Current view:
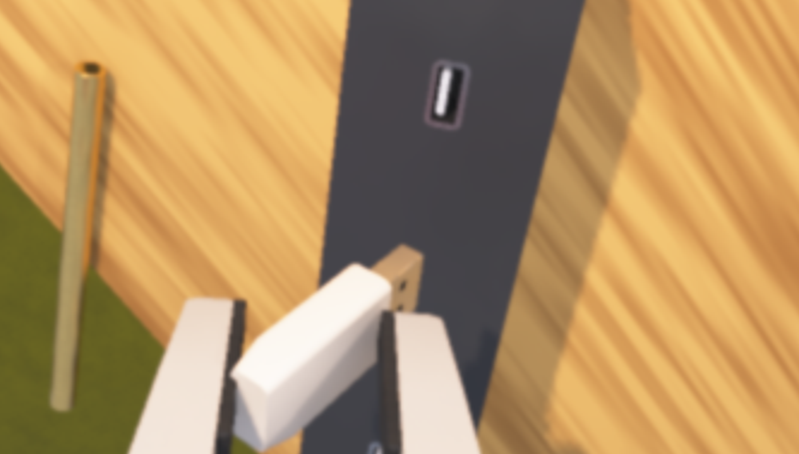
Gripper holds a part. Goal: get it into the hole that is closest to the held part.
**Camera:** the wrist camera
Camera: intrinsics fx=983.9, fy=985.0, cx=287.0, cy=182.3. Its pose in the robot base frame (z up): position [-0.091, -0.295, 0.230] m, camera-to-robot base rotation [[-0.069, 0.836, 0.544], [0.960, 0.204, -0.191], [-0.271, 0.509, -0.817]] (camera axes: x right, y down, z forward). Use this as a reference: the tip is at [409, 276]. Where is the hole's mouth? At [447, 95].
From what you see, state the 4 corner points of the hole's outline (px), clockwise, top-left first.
[438, 64], [465, 69], [454, 125], [429, 120]

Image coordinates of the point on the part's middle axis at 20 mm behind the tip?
[339, 334]

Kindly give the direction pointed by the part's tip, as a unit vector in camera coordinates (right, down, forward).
[0.64, -0.41, 0.65]

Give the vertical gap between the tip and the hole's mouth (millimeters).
44.0 mm

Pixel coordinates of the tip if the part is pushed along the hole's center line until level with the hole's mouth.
[444, 153]

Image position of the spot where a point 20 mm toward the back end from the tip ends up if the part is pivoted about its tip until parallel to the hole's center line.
[387, 351]

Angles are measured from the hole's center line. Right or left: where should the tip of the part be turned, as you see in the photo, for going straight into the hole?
left

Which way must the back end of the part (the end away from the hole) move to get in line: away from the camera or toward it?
Toward it

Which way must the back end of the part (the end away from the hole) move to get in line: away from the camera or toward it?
Toward it

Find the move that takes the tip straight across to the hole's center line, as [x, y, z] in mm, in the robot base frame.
[-13.3, -1.6, 0.0]

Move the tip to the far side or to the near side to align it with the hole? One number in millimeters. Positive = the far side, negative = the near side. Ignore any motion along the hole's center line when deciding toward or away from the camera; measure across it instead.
-13.1

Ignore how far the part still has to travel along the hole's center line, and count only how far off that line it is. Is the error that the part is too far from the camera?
Yes

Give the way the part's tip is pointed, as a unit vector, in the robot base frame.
[-0.03, 0.41, -0.91]

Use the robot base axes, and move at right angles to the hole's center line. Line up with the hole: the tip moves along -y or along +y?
-y

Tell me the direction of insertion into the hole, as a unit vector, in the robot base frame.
[0.00, 0.00, -1.00]

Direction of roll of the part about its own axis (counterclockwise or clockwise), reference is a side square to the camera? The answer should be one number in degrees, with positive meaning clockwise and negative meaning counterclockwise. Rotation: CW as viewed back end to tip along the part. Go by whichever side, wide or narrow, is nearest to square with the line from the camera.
-31
